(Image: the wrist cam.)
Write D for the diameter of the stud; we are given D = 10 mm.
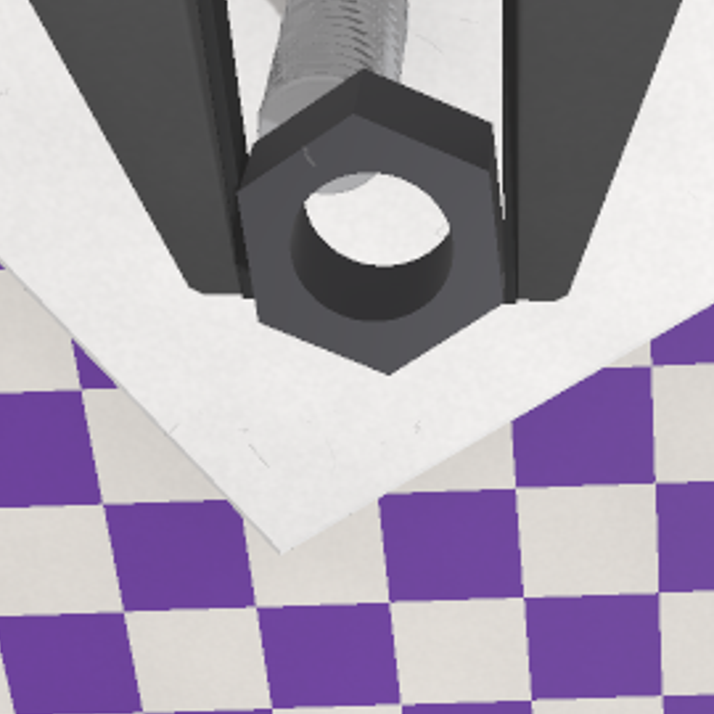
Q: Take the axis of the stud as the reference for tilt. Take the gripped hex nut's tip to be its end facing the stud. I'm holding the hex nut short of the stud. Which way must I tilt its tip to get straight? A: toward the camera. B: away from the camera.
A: A

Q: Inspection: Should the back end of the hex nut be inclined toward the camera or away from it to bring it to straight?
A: The back end should be inclined 5° away from the camera.

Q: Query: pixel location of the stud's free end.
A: (323, 137)

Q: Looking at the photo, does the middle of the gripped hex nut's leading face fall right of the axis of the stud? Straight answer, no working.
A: Yes

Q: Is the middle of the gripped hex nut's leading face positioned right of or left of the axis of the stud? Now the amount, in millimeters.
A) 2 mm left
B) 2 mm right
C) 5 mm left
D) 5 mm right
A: D

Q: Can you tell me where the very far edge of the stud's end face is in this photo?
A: (314, 194)

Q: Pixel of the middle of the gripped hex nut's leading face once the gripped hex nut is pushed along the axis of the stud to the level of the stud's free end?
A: (391, 126)

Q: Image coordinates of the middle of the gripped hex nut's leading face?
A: (381, 195)

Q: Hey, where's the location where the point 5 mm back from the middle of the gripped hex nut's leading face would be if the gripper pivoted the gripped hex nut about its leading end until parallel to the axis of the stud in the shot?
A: (376, 232)

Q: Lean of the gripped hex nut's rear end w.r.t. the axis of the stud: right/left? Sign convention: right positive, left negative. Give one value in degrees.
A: -1

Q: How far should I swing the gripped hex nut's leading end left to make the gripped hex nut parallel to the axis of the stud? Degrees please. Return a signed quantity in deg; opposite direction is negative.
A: 1

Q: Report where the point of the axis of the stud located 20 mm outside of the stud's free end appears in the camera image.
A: (295, 280)

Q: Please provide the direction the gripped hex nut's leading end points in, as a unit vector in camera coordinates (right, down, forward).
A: [0.03, -0.44, 0.90]

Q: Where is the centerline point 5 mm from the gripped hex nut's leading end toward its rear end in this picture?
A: (375, 225)

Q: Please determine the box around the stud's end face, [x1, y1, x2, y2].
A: [256, 76, 390, 195]

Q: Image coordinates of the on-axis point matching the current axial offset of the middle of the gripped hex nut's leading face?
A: (310, 206)

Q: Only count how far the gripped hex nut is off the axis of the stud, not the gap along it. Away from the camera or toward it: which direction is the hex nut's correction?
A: Away from the camera.

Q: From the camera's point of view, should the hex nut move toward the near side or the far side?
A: Toward the far side.

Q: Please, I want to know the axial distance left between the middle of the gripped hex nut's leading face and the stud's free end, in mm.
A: 10 mm

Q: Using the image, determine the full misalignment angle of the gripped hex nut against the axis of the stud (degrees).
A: 5°
